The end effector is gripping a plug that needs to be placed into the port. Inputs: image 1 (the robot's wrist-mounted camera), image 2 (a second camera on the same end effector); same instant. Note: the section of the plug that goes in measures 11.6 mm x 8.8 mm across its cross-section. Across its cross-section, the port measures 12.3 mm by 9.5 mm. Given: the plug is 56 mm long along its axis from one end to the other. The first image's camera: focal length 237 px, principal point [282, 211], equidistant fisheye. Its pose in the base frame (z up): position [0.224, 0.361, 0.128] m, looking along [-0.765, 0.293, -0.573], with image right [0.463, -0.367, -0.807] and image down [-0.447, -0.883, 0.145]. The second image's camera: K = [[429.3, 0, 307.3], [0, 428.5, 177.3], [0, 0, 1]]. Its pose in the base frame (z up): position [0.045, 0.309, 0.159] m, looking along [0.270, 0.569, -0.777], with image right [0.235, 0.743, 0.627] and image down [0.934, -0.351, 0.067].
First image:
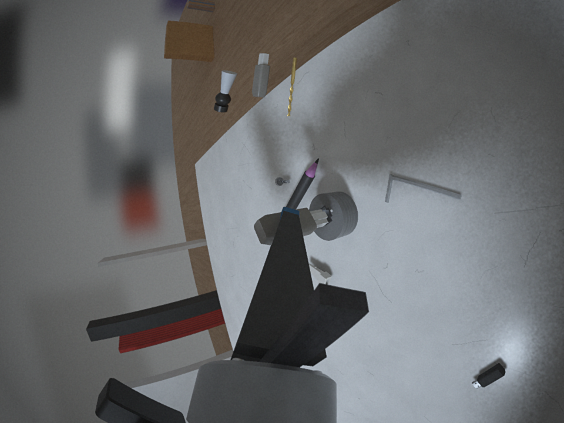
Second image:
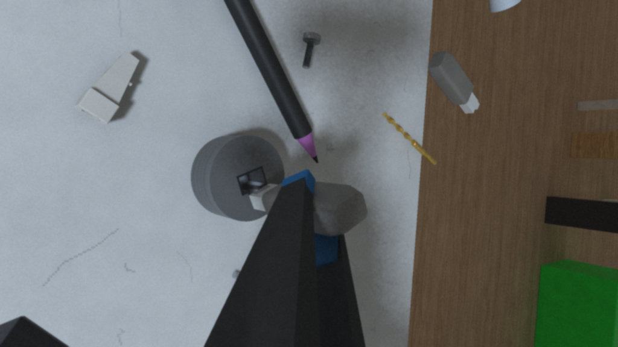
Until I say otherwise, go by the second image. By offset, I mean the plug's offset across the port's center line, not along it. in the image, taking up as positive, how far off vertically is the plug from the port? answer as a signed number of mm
-6.1 mm
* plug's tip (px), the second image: [261, 196]
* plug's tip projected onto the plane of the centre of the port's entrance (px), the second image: [250, 193]
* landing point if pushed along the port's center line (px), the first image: [330, 215]
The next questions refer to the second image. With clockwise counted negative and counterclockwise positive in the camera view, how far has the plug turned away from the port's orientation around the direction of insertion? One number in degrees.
+5°
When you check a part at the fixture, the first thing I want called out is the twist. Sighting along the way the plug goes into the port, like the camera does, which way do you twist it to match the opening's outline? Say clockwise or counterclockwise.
clockwise
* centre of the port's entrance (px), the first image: [325, 215]
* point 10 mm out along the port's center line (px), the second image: [264, 182]
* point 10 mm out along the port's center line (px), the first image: [316, 217]
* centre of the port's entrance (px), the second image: [252, 180]
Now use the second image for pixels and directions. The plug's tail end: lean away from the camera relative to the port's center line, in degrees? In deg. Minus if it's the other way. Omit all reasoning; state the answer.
0
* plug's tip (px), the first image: [322, 217]
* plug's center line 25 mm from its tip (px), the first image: [297, 223]
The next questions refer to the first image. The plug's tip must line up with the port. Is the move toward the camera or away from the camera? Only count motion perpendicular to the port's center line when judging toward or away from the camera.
away
